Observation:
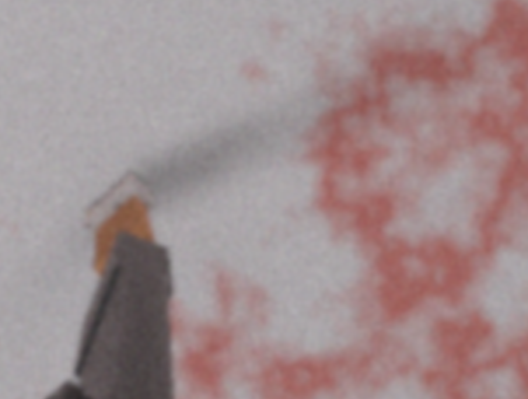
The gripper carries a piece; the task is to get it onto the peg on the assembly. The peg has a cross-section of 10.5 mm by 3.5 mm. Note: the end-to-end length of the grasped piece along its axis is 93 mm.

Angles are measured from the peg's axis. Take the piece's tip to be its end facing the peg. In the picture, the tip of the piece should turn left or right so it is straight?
left
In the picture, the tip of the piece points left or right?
right
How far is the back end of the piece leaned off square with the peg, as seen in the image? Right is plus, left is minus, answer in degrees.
-2°
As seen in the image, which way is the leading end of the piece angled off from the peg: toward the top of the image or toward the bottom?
top
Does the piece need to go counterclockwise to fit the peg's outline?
No
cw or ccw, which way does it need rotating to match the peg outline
cw
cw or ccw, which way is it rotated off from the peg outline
ccw
